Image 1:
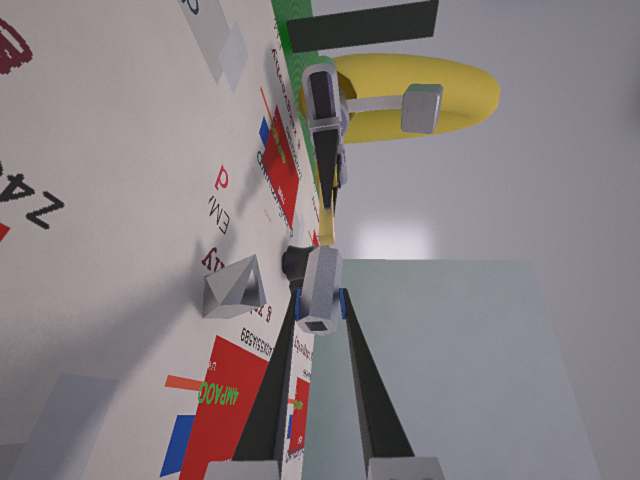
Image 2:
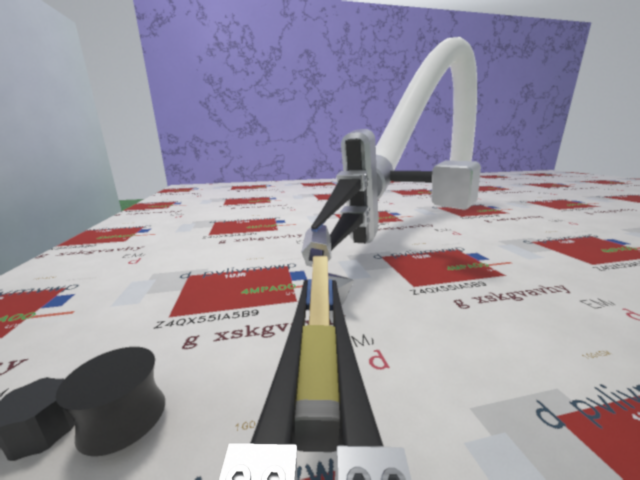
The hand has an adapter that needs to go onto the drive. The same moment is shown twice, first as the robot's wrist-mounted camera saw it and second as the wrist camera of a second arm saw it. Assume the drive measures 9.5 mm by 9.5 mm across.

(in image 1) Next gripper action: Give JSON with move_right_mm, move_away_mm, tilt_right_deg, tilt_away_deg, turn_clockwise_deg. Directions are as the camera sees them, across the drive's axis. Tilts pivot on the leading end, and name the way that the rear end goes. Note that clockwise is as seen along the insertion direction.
{"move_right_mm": 0.4, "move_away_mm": -3.0, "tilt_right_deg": 6, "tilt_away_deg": 0, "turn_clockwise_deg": 11}
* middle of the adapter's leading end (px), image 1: (326, 256)
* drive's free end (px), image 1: (326, 240)
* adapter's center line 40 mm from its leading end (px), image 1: (318, 312)
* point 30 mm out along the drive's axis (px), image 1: (326, 277)
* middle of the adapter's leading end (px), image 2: (316, 255)
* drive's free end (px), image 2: (320, 262)
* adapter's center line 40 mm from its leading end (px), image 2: (317, 237)
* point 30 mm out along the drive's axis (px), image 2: (320, 243)
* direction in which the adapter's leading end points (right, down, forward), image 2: [-0.02, 0.32, -0.95]
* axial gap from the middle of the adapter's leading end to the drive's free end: 11.6 mm
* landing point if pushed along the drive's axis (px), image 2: (315, 263)
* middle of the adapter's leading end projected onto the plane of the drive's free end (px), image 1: (326, 243)
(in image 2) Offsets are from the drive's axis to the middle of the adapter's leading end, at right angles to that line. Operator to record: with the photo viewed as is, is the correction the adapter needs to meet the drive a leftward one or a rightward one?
Rightward
